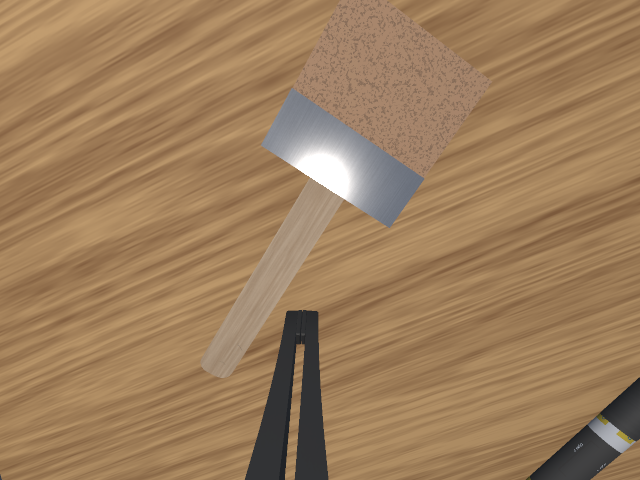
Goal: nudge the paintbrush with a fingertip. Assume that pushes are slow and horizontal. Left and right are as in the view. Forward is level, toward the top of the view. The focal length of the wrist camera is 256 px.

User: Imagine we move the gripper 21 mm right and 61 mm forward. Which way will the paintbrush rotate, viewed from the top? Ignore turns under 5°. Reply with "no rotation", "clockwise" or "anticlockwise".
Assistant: no rotation

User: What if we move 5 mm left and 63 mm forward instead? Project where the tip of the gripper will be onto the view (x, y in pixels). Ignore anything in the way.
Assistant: [289, 190]

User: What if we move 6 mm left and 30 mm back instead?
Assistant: [292, 364]
